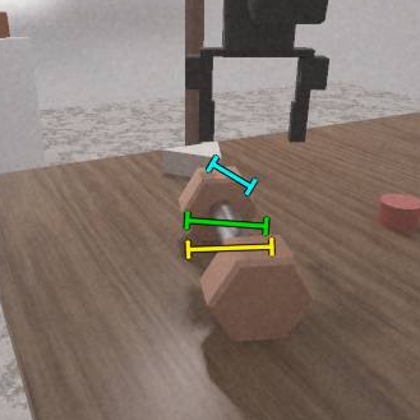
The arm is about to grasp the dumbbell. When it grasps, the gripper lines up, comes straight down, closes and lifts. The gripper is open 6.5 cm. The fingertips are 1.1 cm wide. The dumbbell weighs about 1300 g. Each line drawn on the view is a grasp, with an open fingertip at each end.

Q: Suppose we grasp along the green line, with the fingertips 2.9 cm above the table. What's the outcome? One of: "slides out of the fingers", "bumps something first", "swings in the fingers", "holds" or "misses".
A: swings in the fingers
